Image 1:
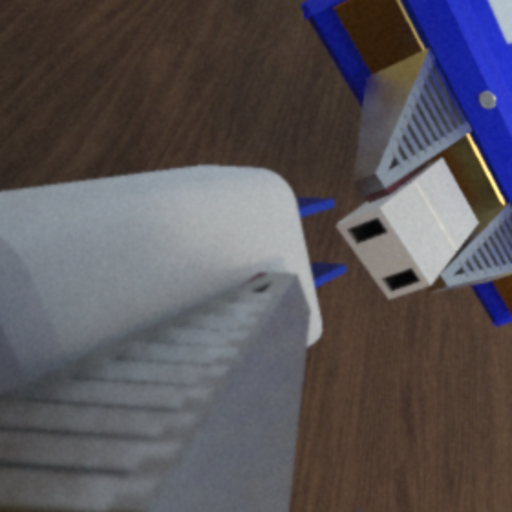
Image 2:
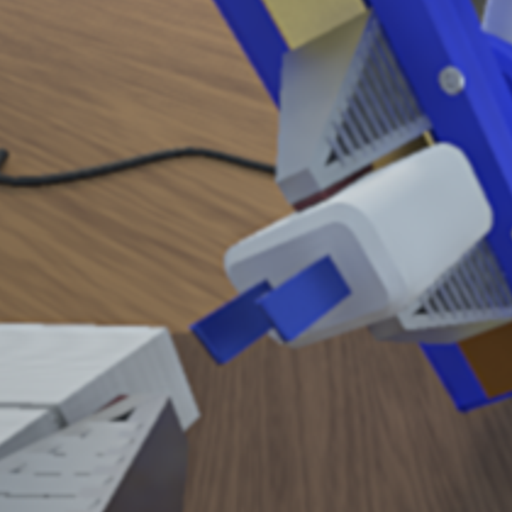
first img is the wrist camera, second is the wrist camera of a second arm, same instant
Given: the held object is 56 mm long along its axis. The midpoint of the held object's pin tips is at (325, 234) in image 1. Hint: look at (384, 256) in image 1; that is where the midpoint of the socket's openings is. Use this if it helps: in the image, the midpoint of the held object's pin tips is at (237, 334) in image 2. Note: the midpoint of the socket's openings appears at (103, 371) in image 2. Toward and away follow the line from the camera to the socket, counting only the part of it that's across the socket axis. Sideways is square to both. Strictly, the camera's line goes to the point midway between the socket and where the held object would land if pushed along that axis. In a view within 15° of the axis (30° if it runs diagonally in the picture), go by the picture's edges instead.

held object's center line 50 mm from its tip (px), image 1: (35, 345)
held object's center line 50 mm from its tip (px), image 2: (406, 216)
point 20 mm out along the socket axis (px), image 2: (194, 307)
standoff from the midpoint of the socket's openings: 11.2 mm
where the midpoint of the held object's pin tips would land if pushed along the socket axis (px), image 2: (190, 373)
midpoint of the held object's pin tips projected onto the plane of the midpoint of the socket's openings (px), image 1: (354, 213)
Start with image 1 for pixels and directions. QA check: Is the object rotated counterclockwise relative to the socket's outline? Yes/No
No
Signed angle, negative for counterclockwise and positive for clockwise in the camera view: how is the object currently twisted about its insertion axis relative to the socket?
22.4°
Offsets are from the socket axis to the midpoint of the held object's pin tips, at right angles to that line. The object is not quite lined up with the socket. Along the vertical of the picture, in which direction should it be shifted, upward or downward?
Downward
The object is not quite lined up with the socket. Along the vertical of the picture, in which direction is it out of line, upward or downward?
Upward
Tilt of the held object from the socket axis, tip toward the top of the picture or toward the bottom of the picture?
down
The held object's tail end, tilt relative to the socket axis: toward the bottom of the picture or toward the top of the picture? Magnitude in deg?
up, 8.9°
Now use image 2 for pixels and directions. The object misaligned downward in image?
Yes
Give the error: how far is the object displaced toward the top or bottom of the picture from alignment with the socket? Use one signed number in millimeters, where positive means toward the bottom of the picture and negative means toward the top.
+5.9 mm
